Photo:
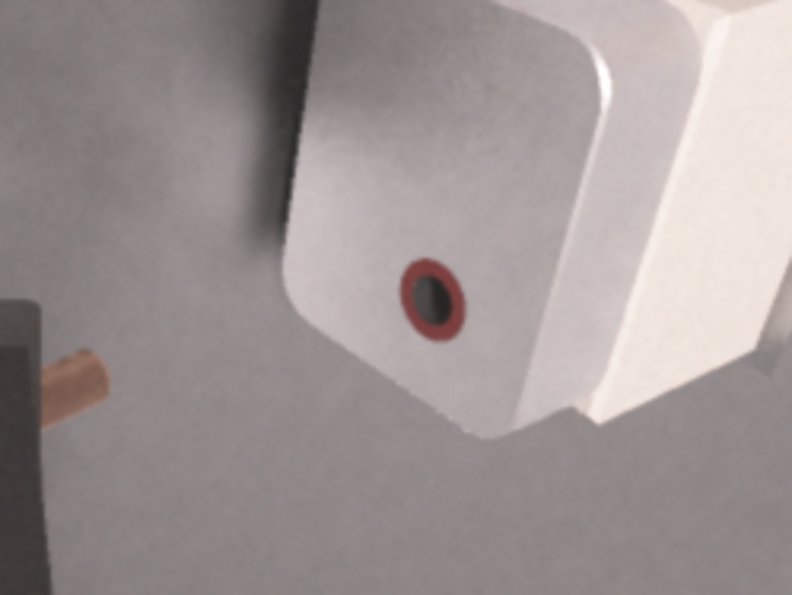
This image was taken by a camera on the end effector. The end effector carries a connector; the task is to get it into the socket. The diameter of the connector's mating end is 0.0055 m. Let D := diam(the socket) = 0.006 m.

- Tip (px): (100, 371)
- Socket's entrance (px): (432, 300)
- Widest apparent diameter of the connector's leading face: 40 px
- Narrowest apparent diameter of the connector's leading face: 16 px
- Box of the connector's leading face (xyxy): [89, 353, 111, 390]
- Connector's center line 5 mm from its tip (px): (57, 392)
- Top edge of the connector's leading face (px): (92, 353)
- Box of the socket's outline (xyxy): [412, 274, 452, 326]
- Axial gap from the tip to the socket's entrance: 44 mm
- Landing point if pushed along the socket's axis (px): (424, 254)
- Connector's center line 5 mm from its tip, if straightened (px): (57, 387)
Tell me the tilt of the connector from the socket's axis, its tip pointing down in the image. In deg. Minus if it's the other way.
-4.4
